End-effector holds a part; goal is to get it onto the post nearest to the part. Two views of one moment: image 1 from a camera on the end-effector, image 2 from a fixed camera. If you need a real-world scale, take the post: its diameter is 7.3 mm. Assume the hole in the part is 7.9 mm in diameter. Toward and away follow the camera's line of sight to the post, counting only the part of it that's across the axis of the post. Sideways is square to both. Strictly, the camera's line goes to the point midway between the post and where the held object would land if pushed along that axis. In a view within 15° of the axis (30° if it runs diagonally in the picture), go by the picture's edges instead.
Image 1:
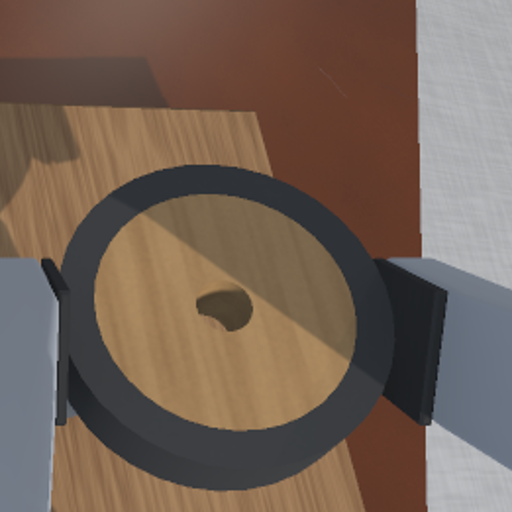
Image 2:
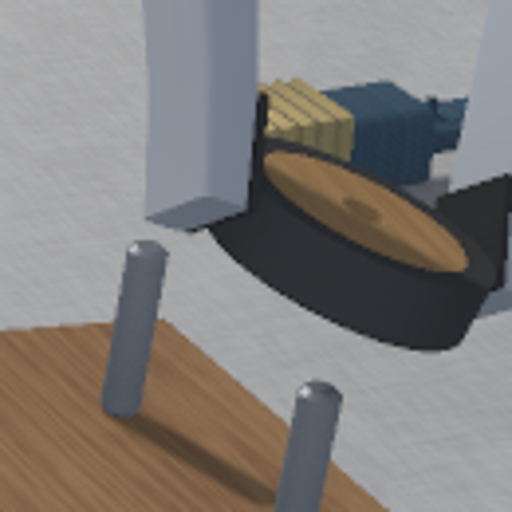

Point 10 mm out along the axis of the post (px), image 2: [333, 331]
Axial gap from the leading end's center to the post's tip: 18.1 mm
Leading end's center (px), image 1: [203, 338]
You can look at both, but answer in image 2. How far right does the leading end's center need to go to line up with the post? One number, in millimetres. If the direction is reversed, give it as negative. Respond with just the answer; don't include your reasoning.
2.2
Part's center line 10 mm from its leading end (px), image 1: [220, 311]
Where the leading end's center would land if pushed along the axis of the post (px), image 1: [146, 373]
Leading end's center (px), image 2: [330, 274]
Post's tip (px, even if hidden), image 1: [142, 349]
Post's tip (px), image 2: [321, 387]
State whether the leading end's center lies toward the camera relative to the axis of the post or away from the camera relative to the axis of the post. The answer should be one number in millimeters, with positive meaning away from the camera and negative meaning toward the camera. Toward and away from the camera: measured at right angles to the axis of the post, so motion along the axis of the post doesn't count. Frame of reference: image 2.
3.4
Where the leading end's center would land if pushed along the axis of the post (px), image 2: [309, 376]
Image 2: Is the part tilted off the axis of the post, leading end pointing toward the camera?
Yes
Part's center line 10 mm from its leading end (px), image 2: [359, 221]
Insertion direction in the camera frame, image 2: [-0.15, 0.91, 0.39]
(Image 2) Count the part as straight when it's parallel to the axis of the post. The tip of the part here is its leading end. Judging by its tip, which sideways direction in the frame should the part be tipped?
Right
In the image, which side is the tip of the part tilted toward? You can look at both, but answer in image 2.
Left
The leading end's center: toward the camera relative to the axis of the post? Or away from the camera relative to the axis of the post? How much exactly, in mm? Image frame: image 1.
Toward, 1.9 mm
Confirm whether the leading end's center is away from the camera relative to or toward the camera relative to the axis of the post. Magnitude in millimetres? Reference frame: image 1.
Toward, 1.9 mm
